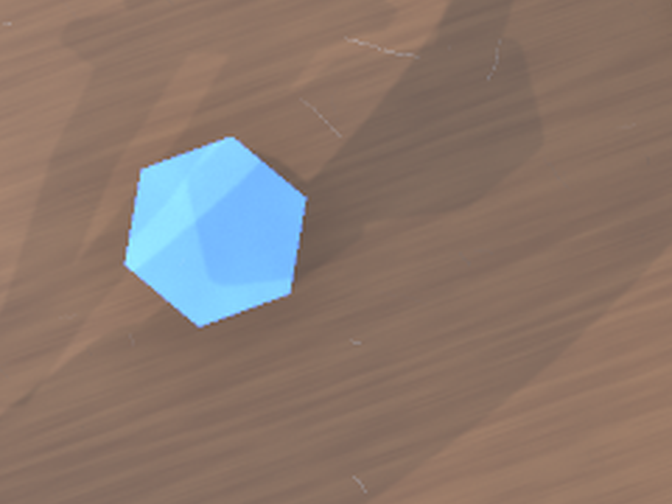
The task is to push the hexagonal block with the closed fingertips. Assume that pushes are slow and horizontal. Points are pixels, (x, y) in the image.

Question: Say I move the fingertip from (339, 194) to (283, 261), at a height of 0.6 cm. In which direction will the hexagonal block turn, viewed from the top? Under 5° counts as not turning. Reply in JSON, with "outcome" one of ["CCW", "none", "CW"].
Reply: {"outcome": "CW"}
